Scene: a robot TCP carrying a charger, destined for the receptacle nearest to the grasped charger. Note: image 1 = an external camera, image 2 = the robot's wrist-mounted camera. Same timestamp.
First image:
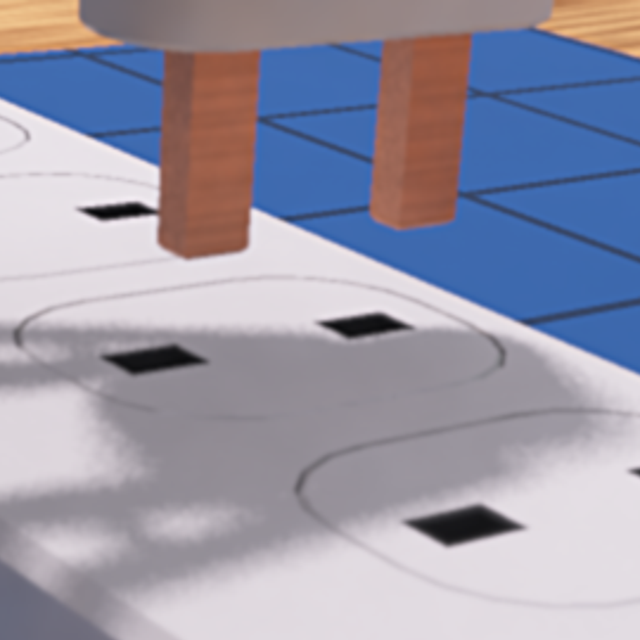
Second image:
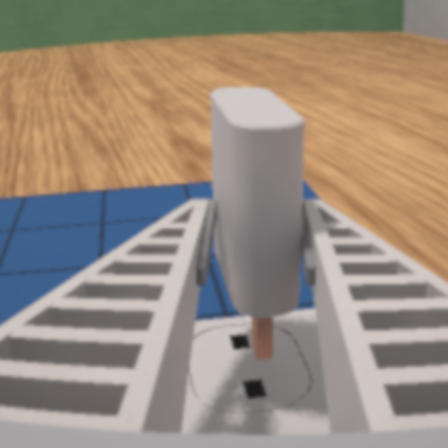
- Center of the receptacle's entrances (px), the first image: (263, 341)
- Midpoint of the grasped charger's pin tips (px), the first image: (310, 236)
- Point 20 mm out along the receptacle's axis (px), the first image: (277, 106)
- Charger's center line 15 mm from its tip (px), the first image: (323, 55)
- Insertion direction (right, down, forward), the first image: [-0.08, 0.90, 0.42]
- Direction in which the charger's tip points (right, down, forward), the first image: [-0.08, 0.90, 0.42]
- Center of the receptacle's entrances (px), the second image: (247, 363)
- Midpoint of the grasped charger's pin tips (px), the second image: (253, 330)
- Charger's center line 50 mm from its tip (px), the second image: (252, 154)
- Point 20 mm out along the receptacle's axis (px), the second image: (246, 303)
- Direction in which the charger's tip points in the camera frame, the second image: [0.00, 0.93, 0.36]
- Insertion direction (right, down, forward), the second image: [0.00, 0.93, 0.36]
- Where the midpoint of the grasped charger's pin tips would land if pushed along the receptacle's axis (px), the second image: (253, 357)
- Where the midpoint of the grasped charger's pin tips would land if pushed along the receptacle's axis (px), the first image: (303, 345)

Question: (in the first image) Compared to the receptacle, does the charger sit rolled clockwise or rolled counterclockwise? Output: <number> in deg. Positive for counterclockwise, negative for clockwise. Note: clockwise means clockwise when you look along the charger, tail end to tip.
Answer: 1.0

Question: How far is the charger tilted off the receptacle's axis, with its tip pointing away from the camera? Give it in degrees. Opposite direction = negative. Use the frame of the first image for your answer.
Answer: 0.0

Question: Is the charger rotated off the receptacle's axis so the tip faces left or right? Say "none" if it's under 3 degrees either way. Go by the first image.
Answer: none

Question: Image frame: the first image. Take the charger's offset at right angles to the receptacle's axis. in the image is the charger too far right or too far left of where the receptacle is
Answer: too far right

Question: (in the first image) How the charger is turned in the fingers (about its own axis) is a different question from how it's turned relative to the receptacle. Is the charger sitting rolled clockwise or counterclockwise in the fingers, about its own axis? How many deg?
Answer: Counterclockwise, 12.1 degrees

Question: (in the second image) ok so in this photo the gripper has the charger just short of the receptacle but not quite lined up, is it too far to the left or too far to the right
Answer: too far to the right
